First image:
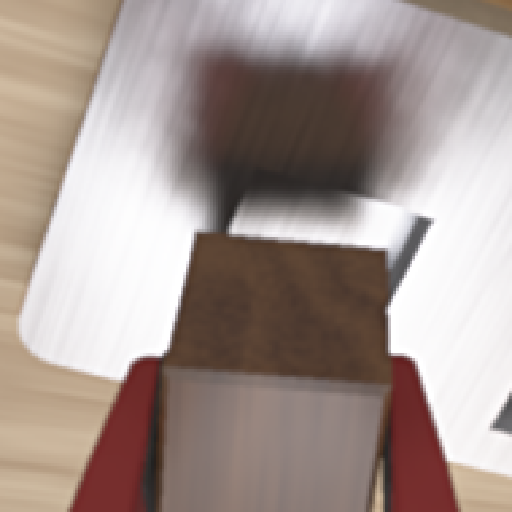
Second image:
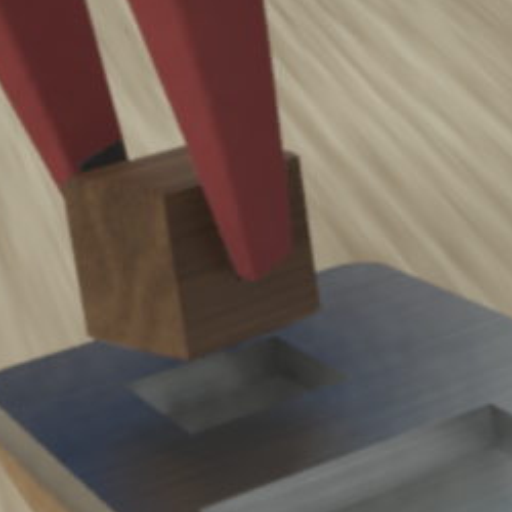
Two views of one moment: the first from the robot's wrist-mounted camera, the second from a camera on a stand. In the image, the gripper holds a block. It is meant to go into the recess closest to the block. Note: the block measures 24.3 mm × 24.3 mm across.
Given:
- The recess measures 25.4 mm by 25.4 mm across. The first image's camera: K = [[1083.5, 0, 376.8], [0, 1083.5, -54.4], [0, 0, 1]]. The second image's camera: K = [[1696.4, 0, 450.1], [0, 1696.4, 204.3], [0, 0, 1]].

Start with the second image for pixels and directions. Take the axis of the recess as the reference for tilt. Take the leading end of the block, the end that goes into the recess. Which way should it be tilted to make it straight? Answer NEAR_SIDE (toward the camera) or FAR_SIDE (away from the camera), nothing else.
FAR_SIDE

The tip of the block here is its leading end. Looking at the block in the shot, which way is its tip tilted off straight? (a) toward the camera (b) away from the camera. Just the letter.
a

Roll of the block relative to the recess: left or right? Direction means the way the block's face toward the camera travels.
Right

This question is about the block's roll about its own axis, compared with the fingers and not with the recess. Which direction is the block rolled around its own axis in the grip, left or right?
Left

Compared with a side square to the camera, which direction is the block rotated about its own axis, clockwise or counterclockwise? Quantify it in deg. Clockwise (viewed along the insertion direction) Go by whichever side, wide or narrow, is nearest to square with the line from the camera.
Counterclockwise, 36°

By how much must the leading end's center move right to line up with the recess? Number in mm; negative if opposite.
3

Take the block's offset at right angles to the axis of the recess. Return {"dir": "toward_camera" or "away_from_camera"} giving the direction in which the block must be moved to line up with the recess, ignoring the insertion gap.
{"dir": "toward_camera"}

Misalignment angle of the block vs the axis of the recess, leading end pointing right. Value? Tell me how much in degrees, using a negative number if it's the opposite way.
-1
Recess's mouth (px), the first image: [315, 263]
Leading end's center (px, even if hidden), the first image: [284, 311]
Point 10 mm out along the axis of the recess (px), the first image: [313, 317]
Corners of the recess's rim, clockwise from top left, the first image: [256, 166], [436, 218], [368, 351], [198, 306]
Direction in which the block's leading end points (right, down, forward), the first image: [-0.01, -0.38, 0.92]
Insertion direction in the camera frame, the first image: [-0.04, -0.43, 0.90]
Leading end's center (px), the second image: [204, 328]
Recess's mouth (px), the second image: [235, 381]
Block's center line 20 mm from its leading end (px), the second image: [184, 195]
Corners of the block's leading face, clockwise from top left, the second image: [96, 340], [217, 297], [313, 315], [190, 362]
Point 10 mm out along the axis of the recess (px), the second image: [224, 317]
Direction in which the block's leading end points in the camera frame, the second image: [0.11, 0.97, 0.23]
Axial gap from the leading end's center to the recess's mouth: 8 mm
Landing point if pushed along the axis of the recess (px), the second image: [213, 379]
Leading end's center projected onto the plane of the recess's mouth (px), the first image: [286, 267]
